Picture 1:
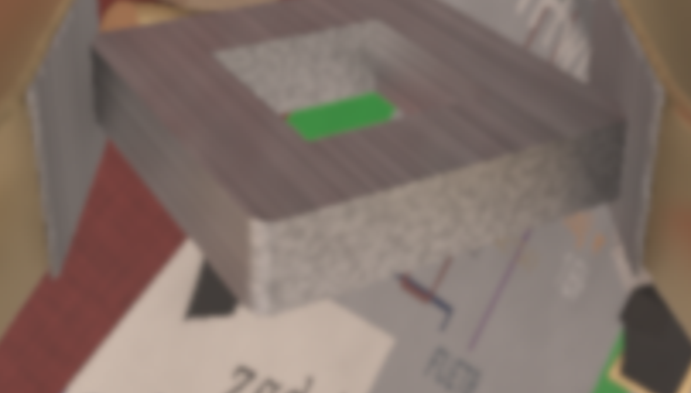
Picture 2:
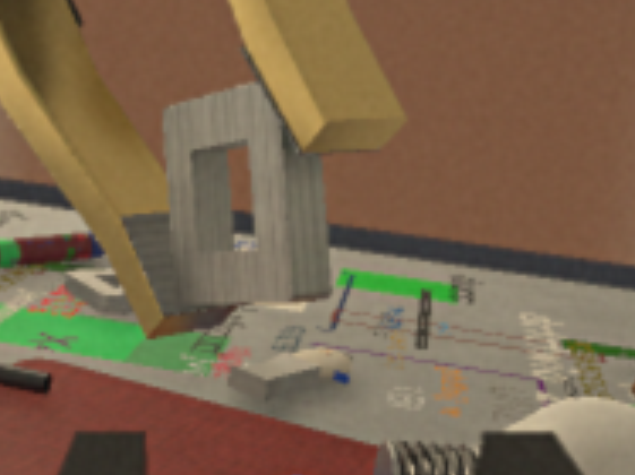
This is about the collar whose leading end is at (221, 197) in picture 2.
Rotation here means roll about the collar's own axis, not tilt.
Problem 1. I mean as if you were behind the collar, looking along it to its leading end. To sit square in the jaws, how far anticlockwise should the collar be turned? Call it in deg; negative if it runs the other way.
-31
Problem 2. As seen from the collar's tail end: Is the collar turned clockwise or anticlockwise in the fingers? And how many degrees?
31 degrees anticlockwise
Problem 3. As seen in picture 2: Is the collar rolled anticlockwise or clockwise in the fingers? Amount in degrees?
31 degrees clockwise
